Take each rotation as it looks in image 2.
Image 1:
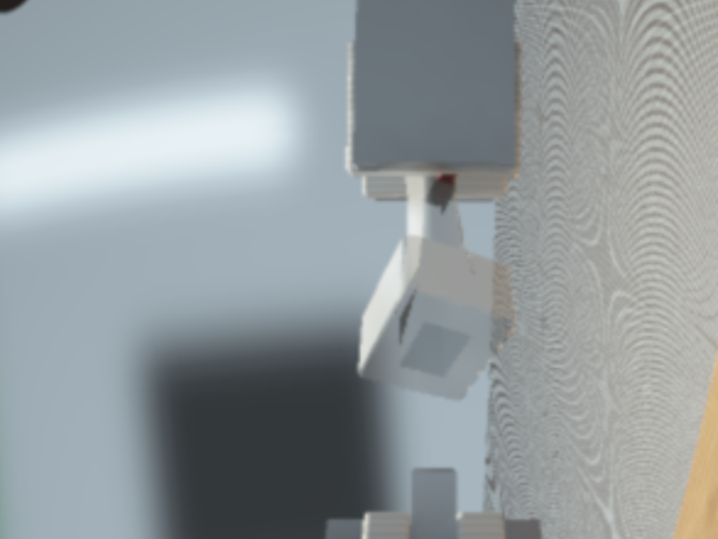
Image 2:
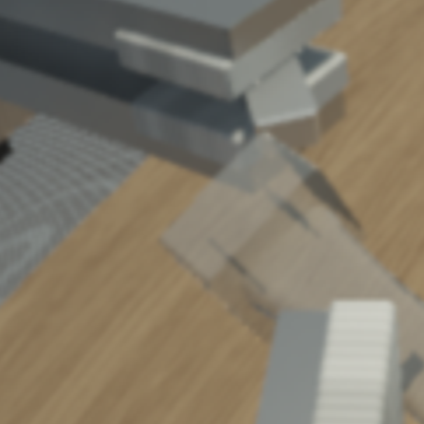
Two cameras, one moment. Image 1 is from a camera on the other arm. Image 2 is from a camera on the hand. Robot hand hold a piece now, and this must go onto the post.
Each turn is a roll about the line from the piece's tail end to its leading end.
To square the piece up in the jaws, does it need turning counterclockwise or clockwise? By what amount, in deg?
clockwise, 24 degrees

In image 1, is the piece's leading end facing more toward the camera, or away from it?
toward

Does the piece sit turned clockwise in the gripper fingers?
no
